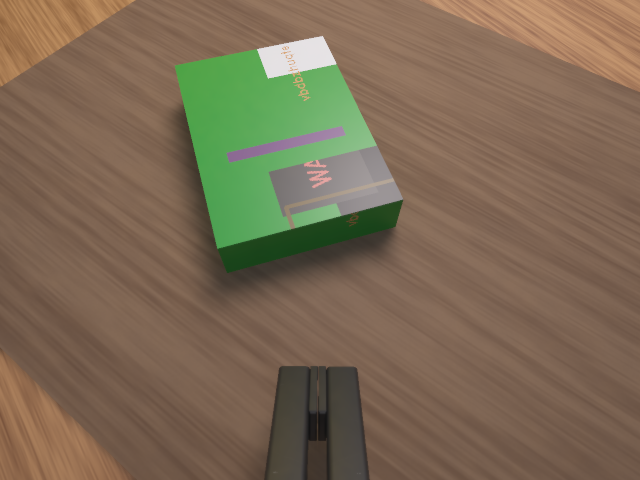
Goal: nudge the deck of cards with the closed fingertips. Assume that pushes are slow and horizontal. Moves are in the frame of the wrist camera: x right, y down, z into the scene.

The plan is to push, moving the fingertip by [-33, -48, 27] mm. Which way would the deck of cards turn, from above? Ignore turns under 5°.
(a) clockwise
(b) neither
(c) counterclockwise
a
